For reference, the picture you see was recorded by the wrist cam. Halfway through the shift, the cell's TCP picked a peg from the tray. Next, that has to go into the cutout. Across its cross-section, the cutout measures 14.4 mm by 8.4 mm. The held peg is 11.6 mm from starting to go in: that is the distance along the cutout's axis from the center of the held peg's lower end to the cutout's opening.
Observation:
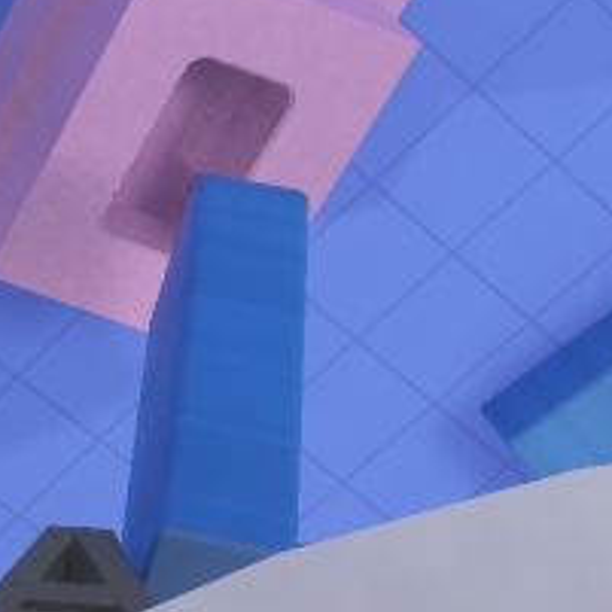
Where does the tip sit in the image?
[226, 262]
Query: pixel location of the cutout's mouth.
[195, 163]
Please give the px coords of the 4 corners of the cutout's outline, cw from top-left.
[195, 53], [299, 93], [196, 266], [96, 230]
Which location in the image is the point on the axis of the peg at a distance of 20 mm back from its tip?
[211, 438]
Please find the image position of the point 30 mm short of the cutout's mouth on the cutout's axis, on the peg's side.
[318, 347]
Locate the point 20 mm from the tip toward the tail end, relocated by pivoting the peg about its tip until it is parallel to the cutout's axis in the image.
[312, 398]
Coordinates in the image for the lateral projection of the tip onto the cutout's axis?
[237, 226]
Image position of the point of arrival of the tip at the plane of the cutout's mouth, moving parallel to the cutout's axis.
[185, 197]
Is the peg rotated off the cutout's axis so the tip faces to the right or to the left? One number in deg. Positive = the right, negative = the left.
15
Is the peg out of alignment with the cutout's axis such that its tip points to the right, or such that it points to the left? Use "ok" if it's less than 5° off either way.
right
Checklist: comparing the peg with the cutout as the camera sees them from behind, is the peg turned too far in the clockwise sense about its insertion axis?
No
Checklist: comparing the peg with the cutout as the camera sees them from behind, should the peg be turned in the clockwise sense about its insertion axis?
Yes
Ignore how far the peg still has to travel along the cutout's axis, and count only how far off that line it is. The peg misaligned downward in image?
Yes
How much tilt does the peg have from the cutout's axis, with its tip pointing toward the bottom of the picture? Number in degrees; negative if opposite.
-10
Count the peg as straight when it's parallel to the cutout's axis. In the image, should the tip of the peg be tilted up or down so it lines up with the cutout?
down
